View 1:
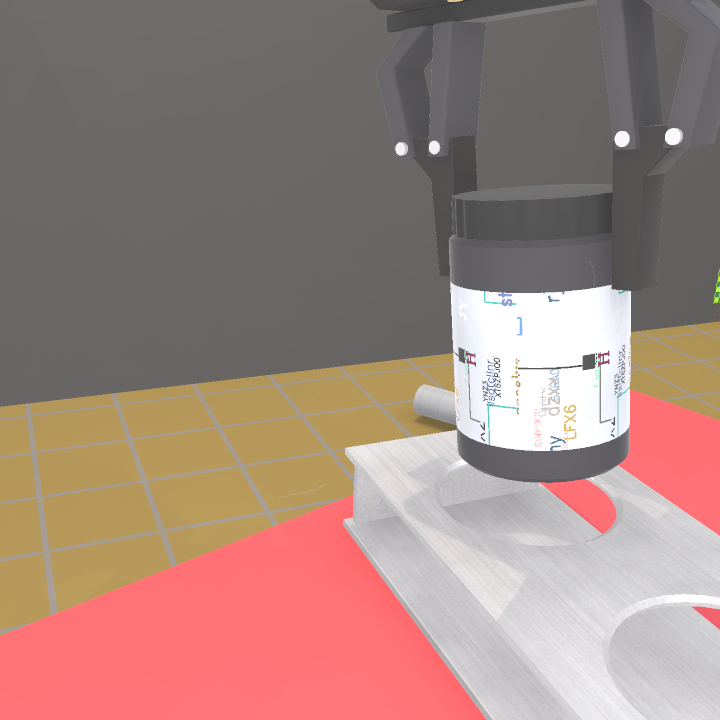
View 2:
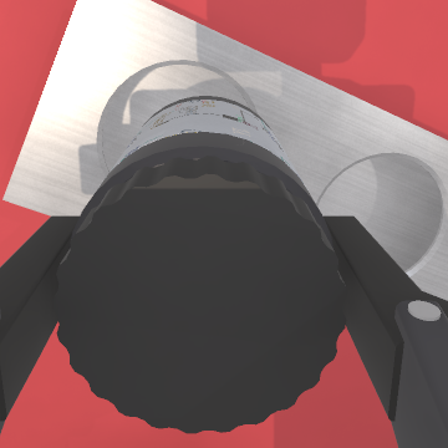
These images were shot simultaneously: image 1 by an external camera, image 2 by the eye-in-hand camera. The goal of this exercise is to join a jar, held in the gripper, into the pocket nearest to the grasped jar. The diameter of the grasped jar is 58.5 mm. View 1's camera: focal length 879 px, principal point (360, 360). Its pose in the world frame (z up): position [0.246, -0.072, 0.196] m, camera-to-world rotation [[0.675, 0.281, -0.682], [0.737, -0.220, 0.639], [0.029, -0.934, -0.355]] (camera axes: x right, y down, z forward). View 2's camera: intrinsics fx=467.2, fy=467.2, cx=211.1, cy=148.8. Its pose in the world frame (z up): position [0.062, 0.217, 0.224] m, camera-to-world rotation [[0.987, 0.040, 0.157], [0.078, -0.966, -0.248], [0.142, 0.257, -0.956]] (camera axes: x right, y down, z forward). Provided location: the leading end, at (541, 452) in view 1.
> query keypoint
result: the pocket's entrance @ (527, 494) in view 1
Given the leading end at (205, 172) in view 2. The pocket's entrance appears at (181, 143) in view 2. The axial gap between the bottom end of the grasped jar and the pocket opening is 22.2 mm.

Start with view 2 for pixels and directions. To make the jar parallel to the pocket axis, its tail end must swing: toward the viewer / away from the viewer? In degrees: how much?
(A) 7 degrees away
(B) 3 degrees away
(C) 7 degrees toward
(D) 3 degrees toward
B

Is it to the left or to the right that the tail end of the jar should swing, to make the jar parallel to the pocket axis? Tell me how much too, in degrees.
right, 7 degrees

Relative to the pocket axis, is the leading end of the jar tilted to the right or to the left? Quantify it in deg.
right, 7 degrees

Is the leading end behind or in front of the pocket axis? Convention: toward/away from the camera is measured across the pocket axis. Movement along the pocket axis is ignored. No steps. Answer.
behind

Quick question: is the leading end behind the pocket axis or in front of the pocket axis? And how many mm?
behind, 7.9 mm

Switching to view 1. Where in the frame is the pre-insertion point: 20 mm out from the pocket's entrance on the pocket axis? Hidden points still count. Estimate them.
(532, 445)

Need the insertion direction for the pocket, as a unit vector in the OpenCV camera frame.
[-0.03, 0.93, 0.36]

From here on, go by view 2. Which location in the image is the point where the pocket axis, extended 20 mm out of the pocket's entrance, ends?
(185, 156)

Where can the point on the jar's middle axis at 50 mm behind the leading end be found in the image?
(203, 227)

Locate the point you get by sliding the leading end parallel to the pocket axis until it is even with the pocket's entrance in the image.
(198, 156)

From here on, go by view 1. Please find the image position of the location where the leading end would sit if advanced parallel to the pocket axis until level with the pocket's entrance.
(535, 507)
